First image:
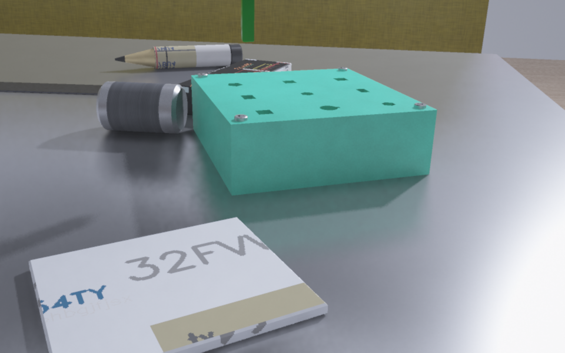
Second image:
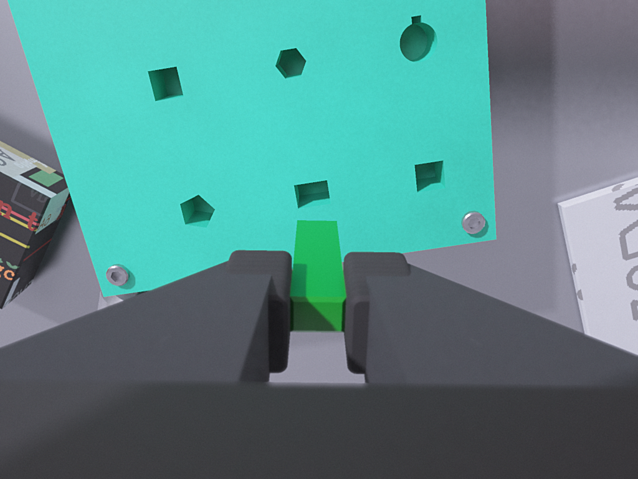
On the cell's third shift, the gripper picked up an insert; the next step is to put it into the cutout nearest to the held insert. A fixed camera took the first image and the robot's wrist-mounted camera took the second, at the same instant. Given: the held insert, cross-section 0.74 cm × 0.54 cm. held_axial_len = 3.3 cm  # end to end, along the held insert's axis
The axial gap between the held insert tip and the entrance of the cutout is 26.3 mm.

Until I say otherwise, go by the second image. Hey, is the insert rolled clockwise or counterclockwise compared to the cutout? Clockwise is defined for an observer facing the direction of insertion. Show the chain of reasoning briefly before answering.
Across its tip, its midline runs from [299, 232] to [333, 233]
Matched to the cutout, that would run from [300, 235] to [333, 230]
So it's rolled about 10° clockwise
=> Clockwise
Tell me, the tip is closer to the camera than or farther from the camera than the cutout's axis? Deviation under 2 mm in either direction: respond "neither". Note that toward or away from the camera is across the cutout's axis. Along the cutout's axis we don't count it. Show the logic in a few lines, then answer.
The second image: tip at [316, 233], cutout at [312, 194]
The first image: tip at [247, 40], cutout at [248, 97]
Let g be the gap along the axis, d the offset away from the second image's camera, and s the offset to the right in the second image
s ≈ 0.9 mm
In the second image it looks 7.3 mm out along the axis: 0.27 g + 0.96 d - 0.01 s = 7.3
In the first image it looks 25.3 mm out along the axis: 0.97 g - 0.02 d - 0.24 s = 25.3
Solving: g = 26.3 mm, d = 0.2 mm
=> neither
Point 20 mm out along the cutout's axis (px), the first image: [248, 54]
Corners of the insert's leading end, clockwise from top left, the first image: [242, 39], [251, 39], [253, 41], [243, 41]
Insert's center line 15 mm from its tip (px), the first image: [247, 6]
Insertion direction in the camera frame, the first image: [-0.02, 0.93, 0.37]
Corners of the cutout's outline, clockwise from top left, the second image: [293, 185], [327, 180], [330, 203], [297, 208]
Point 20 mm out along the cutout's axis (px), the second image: [312, 221]
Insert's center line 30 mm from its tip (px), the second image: [317, 305]
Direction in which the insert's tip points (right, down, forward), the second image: [-0.01, -0.35, 0.94]
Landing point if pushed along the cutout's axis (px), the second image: [316, 195]
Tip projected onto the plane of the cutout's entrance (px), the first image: [247, 97]
